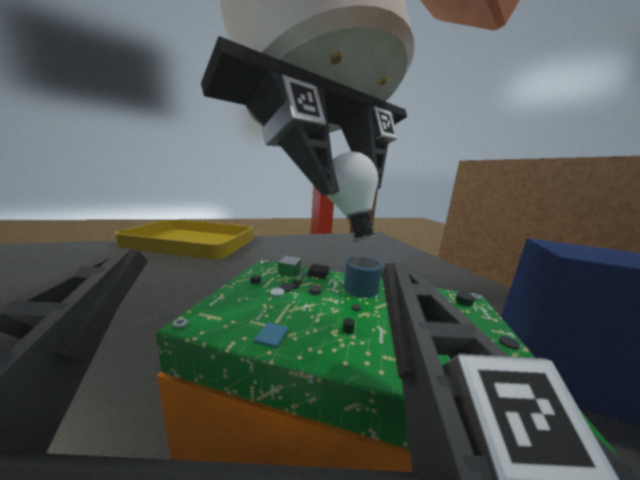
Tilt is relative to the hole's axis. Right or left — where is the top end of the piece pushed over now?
It is pushed over to the left.
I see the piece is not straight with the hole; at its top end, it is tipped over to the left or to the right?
It is tipped to the left.
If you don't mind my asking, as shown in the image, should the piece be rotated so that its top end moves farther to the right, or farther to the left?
Its top end should move 21° farther to the right.
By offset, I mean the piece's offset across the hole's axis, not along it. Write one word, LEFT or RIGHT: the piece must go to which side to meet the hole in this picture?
RIGHT
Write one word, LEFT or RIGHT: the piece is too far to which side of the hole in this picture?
LEFT
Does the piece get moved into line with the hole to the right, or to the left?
right
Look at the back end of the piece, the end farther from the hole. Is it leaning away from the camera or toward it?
Away
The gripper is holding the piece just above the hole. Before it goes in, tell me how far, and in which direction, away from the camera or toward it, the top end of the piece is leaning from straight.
12 degrees, away from the camera
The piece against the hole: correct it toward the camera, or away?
toward the camera
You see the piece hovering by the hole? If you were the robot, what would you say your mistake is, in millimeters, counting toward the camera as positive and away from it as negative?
-3.7 mm
